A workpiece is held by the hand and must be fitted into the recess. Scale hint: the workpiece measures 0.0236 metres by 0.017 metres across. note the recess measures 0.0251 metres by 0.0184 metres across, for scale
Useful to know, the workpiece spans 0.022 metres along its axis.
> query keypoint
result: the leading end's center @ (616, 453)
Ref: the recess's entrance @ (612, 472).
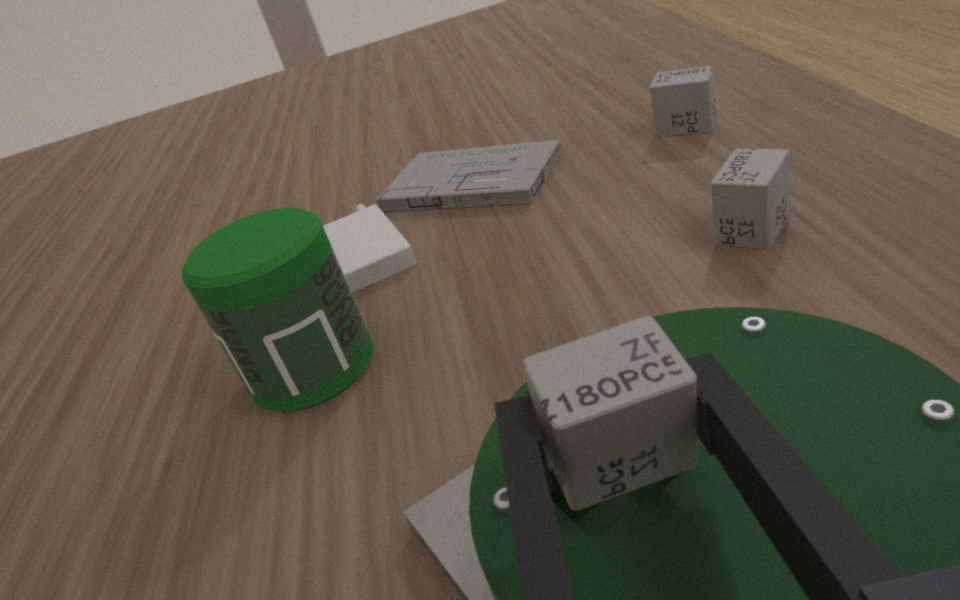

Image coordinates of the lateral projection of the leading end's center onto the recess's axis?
(607, 445)
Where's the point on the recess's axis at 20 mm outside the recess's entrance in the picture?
(595, 393)
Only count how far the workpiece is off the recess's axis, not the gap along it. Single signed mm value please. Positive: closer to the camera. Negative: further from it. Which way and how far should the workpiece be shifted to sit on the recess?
-2
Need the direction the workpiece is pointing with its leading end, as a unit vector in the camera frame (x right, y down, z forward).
[0.20, 0.74, 0.64]
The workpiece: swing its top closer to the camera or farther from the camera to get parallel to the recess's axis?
farther
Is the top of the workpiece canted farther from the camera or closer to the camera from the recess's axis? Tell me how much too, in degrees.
closer, 6°
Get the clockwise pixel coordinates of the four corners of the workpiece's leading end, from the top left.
(542, 441), (655, 401), (697, 465), (573, 511)
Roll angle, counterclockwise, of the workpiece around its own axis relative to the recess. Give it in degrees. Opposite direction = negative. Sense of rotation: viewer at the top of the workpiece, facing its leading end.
-18
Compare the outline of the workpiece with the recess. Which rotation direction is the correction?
Counterclockwise
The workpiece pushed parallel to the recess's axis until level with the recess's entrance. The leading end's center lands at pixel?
(622, 479)
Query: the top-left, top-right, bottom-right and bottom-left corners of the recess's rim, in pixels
(531, 482), (629, 413), (697, 461), (593, 540)
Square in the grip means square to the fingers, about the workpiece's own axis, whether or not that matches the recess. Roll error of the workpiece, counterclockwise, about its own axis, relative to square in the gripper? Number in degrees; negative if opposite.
8
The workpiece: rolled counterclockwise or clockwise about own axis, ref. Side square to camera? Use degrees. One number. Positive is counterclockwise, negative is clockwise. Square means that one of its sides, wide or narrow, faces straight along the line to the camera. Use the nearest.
18
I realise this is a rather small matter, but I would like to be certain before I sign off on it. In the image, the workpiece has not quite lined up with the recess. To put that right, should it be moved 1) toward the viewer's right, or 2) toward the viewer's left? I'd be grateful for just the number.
2
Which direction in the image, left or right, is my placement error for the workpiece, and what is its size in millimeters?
Right, 1 mm
